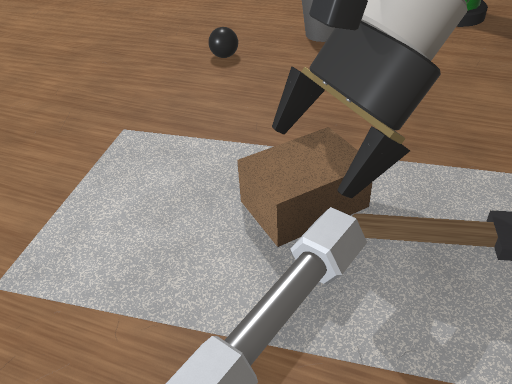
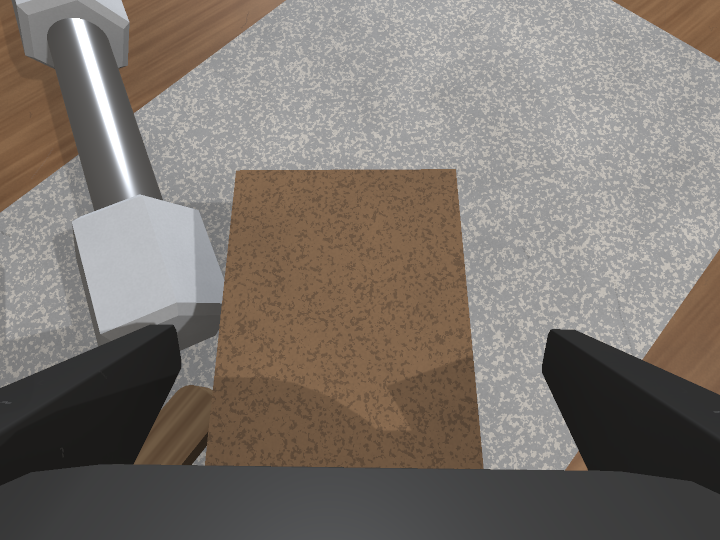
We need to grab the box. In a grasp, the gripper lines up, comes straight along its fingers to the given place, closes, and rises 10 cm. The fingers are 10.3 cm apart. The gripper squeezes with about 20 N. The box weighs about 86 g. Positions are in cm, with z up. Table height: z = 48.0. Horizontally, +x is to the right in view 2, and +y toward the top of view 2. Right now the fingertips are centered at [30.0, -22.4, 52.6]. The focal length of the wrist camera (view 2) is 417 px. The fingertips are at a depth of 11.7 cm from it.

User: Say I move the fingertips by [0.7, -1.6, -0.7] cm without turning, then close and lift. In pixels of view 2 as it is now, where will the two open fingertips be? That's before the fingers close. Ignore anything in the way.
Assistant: [206, 405] and [566, 410]

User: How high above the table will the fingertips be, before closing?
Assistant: 3.9 cm

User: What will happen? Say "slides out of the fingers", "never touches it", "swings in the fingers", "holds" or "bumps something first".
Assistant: holds

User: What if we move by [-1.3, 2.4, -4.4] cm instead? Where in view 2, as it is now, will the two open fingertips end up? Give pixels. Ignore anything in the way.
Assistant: [201, 302] and [458, 305]

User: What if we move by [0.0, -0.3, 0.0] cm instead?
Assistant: [177, 356] and [546, 360]

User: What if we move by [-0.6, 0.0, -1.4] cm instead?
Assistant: [179, 352] and [508, 356]

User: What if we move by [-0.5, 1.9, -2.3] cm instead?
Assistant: [197, 302] and [494, 305]

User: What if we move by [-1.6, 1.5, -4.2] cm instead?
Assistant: [188, 324] and [453, 327]

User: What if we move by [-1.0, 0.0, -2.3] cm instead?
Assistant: [176, 356] and [484, 360]

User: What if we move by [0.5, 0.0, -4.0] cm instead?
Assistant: [237, 362] and [513, 365]

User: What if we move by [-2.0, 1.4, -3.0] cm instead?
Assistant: [164, 319] and [450, 322]
